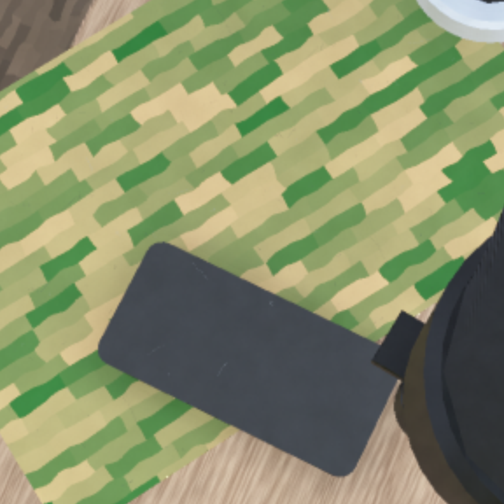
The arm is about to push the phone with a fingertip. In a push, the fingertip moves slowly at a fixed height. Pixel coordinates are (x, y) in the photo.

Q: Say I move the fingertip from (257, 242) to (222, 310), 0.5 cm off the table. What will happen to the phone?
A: It slides, and turns counterclockwise by about 10° (seen from above).
